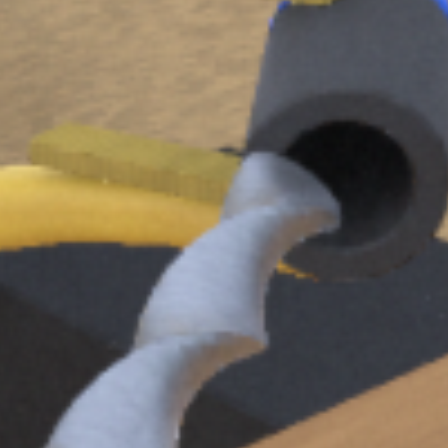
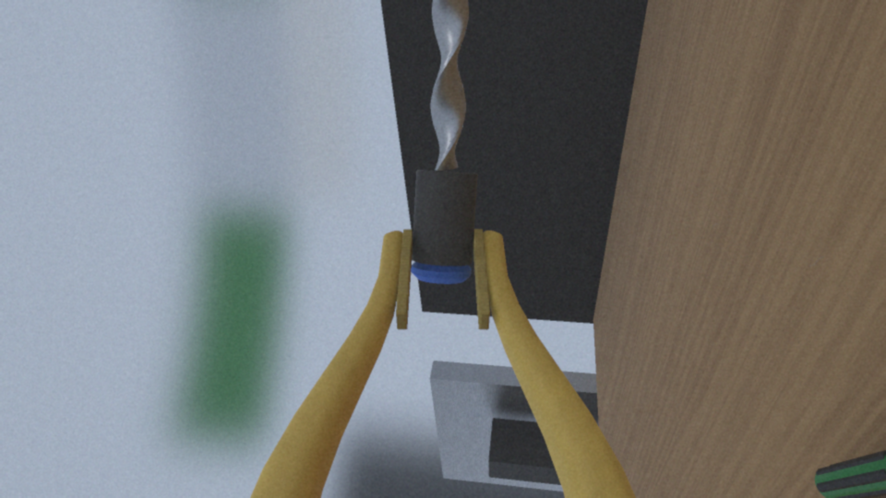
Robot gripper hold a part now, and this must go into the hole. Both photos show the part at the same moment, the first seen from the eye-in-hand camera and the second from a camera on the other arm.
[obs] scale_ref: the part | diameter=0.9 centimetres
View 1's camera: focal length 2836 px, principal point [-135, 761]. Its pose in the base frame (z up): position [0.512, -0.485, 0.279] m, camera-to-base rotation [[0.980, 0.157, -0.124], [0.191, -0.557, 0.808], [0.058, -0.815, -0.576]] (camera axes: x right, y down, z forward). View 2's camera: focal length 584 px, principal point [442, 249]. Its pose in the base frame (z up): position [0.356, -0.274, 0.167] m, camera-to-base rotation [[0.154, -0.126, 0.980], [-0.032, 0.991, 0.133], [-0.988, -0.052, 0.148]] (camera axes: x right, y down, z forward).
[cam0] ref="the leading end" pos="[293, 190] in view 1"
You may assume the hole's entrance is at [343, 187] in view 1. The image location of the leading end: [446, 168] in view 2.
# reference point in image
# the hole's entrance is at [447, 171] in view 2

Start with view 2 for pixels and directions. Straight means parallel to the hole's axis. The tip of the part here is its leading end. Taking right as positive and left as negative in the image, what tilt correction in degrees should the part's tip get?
-2.2°

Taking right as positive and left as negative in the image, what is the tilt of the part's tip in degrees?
2.2°

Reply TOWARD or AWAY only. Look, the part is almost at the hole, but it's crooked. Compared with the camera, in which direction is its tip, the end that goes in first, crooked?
AWAY

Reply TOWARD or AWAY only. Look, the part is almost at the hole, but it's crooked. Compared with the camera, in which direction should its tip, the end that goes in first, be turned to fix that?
TOWARD

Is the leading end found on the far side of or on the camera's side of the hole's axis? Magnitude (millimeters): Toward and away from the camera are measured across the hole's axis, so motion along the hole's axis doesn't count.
Camera's side, 3.8 mm

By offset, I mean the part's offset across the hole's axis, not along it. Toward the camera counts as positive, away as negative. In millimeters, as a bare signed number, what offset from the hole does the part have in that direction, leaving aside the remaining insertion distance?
3.8

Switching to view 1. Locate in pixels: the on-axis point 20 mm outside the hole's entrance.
[327, 303]

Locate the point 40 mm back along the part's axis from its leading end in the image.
[145, 417]

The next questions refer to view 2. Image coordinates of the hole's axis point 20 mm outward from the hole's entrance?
[451, 95]

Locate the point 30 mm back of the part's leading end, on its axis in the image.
[449, 47]

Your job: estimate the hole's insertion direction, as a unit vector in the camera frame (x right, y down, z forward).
[-0.06, 0.99, 0.14]

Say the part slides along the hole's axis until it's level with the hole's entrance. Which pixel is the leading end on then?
[446, 171]

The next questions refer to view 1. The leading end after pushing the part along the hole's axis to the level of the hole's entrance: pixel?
[294, 186]
